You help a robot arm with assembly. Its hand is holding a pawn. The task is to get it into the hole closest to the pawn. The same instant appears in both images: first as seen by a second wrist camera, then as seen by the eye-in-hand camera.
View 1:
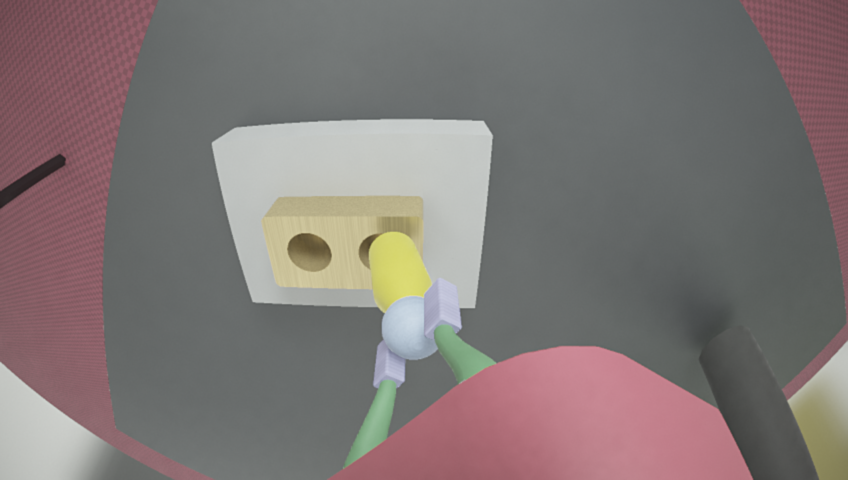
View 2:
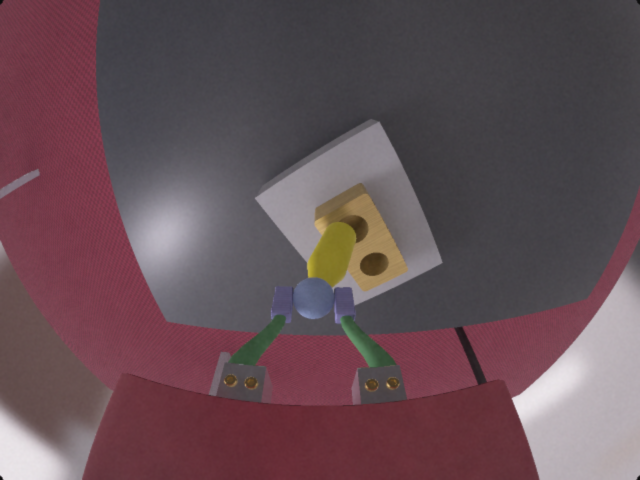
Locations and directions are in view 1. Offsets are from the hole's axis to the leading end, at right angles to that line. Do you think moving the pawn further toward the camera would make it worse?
Yes

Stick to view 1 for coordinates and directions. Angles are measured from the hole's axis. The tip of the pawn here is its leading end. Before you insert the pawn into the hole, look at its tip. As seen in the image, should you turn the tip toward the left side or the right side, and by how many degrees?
The right side, 8 degrees

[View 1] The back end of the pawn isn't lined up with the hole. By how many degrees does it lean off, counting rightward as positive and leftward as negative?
+8°

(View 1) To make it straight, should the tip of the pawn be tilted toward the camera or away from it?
The tip should be tilted 14° toward the camera.

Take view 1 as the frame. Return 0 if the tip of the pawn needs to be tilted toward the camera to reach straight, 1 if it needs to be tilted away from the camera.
0

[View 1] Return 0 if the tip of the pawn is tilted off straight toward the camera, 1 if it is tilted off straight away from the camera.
1

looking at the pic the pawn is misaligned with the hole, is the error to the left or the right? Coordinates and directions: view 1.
to the right
